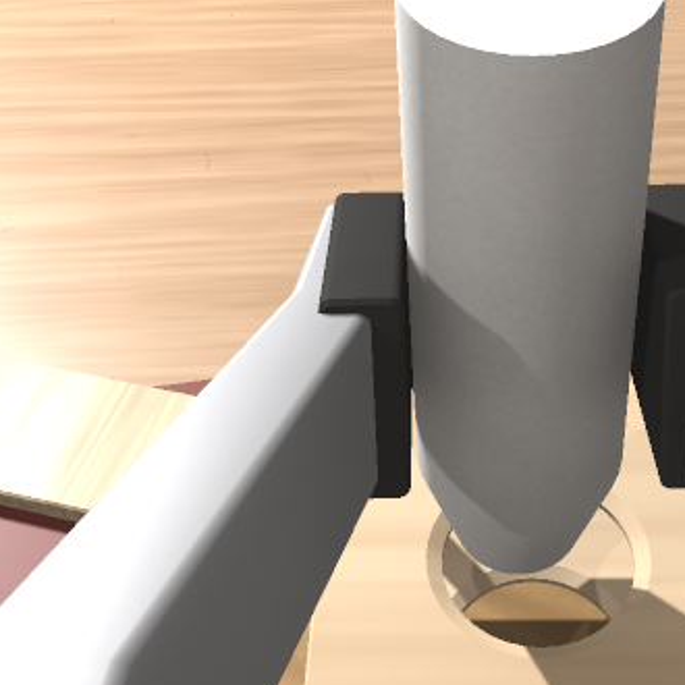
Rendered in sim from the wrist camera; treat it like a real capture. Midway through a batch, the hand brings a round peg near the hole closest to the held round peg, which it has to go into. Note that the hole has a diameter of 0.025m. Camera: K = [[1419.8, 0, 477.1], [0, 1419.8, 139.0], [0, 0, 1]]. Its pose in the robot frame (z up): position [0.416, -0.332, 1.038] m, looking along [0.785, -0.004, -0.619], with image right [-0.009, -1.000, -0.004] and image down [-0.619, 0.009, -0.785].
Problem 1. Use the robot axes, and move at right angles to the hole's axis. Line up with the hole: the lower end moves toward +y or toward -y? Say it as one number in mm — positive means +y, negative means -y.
-2.8

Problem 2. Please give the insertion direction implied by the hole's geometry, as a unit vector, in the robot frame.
[0.00, 0.00, -1.00]

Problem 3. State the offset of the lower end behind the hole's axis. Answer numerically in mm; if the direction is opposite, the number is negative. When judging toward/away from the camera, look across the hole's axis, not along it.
+0.3

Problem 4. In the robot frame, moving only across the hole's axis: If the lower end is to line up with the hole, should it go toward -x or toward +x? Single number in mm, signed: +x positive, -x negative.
-0.5

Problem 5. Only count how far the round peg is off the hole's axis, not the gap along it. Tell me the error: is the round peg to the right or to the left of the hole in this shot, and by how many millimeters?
To the left, 2.8 millimeters

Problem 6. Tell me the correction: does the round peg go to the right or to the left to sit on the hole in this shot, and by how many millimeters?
To the right, 2.8 millimeters

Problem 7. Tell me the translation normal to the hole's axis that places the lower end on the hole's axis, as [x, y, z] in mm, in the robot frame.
[-0.5, -2.8, 0.0]

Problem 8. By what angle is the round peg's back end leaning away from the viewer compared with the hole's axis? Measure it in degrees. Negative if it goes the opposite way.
-1
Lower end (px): (517, 520)
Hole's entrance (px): (538, 556)
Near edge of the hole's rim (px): (536, 642)
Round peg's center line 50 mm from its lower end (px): (524, 227)
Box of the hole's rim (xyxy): [442, 479, 635, 642]
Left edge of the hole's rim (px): (441, 552)
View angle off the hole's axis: 35°
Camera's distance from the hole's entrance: 19.1 cm
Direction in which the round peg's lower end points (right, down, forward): [0.00, 0.78, 0.63]

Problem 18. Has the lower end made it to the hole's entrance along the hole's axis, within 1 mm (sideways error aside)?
No
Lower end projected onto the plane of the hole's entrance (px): (516, 553)
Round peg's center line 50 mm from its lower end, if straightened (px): (523, 224)
